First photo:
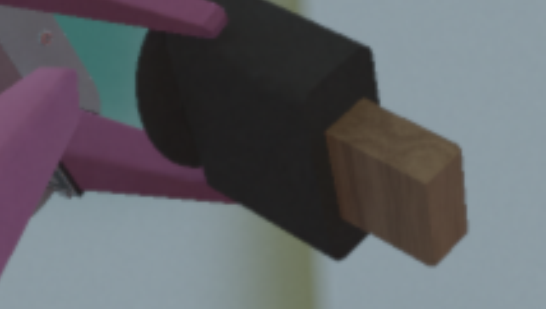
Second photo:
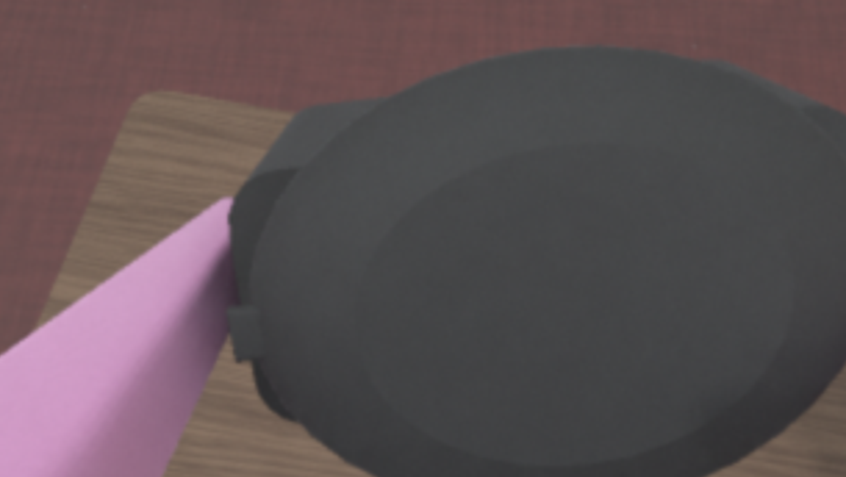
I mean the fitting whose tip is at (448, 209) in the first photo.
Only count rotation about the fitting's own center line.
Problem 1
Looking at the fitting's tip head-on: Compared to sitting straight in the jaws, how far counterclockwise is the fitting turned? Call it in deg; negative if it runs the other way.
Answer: -8
